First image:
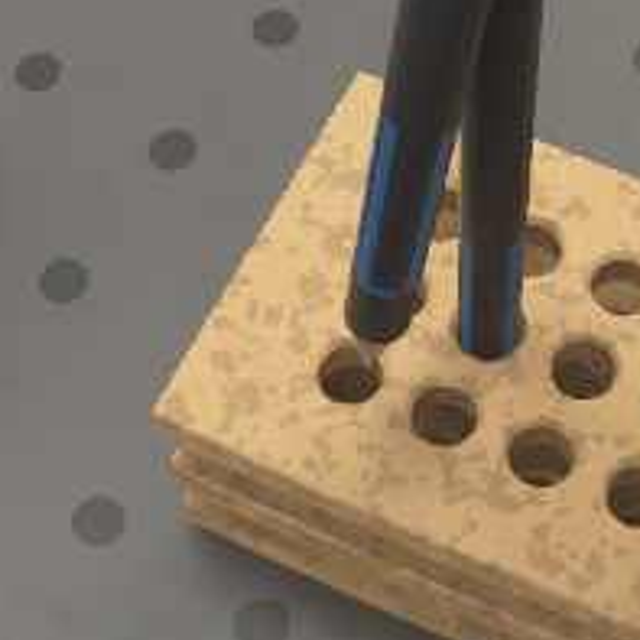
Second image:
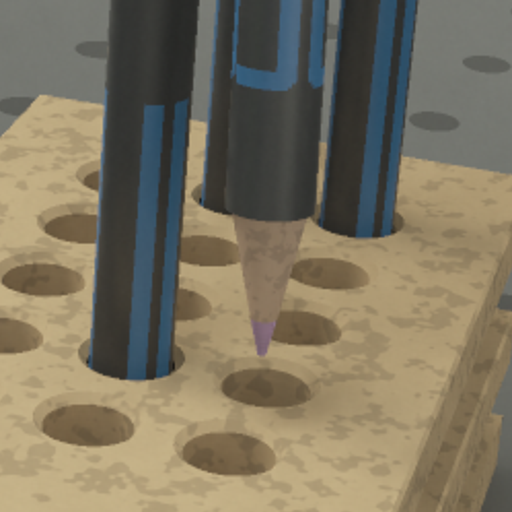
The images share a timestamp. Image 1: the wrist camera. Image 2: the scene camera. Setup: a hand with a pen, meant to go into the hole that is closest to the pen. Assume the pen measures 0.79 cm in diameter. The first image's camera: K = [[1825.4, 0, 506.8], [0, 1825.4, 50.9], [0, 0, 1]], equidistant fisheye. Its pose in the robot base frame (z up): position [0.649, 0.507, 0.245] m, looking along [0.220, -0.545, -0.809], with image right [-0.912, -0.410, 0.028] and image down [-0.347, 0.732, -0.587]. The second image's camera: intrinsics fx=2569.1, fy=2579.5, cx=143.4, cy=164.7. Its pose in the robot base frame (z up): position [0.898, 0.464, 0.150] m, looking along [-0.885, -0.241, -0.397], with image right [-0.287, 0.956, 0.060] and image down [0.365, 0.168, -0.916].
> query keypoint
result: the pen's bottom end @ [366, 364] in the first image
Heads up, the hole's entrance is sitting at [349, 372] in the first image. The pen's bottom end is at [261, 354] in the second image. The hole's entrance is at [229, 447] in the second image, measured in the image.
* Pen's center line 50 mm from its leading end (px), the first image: [414, 143]
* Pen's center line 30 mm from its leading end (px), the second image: [280, 22]
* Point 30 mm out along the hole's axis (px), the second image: [256, 134]
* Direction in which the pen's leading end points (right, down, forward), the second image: [-0.04, 0.96, 0.28]
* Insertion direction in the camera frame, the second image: [-0.06, 0.92, 0.40]
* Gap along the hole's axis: 7.9 mm
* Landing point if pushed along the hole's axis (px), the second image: [254, 432]
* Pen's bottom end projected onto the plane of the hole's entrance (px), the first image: [369, 391]
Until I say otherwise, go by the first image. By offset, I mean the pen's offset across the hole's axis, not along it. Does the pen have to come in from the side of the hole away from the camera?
No
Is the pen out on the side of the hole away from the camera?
No
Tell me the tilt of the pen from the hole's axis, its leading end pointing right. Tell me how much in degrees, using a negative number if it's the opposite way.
-7
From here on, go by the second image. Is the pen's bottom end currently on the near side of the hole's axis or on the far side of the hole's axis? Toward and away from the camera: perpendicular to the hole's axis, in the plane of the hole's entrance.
Far side
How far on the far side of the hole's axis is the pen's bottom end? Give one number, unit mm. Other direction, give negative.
3.0
